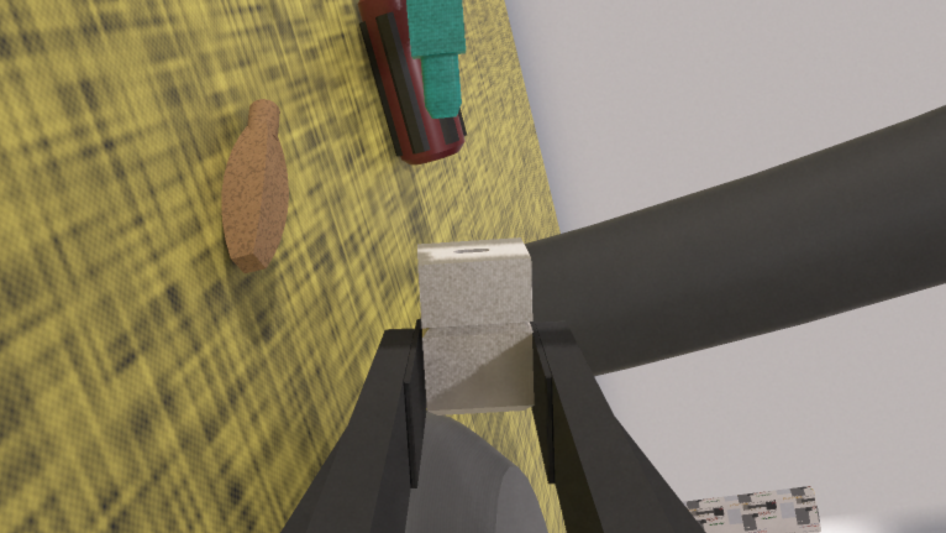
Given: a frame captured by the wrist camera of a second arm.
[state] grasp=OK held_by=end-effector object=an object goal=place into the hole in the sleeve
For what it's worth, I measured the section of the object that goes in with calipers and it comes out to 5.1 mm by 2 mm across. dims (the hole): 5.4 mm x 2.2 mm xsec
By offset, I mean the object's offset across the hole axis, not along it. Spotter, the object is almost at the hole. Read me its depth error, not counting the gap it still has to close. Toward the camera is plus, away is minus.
+2.4 mm

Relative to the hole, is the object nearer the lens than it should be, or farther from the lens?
Nearer

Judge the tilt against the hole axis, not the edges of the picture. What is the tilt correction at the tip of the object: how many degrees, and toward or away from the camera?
6° away from the camera

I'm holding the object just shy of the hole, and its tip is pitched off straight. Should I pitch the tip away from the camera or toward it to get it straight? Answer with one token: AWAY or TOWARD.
AWAY

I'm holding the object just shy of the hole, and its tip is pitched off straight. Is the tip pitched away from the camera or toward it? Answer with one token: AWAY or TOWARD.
TOWARD

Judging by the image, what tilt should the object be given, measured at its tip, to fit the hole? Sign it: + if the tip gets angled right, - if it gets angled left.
-2°

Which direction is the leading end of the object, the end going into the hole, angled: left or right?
right

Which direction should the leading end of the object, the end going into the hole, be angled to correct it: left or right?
left

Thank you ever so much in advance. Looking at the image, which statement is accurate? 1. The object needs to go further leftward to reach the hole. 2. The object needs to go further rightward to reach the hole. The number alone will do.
2
